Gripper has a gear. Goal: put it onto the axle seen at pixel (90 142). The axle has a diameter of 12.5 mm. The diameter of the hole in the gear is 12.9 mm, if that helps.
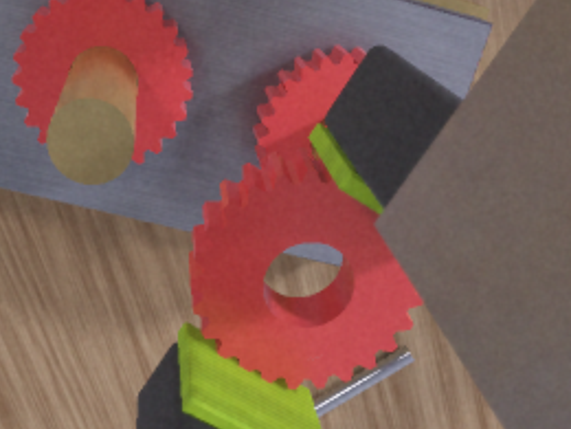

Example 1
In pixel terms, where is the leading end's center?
(299, 257)
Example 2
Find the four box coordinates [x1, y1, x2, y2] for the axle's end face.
[46, 98, 134, 184]
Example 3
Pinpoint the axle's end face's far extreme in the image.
(98, 184)
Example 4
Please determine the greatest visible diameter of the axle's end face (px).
89
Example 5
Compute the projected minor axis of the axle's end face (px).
85
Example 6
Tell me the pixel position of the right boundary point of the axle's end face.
(133, 135)
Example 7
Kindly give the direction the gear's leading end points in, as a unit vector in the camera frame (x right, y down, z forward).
[-0.05, -0.47, 0.88]
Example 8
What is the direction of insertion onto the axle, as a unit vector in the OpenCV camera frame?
[-0.07, -0.45, 0.89]
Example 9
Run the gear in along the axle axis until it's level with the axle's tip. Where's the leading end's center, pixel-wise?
(295, 247)
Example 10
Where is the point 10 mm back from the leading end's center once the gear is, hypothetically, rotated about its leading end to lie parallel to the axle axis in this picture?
(309, 282)
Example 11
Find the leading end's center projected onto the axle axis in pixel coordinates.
(88, 150)
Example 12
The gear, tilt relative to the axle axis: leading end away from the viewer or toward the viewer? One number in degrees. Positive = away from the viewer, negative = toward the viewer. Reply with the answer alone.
-1
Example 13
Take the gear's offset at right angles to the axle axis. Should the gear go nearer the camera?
Yes
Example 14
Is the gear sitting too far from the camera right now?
Yes
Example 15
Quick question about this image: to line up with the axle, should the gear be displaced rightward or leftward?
It should be displaced leftward.
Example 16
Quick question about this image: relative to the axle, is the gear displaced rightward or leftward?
It's displaced rightward.
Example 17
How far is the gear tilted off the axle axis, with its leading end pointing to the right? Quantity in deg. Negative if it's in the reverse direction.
1
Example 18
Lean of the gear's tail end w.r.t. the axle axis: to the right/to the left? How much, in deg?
1° left
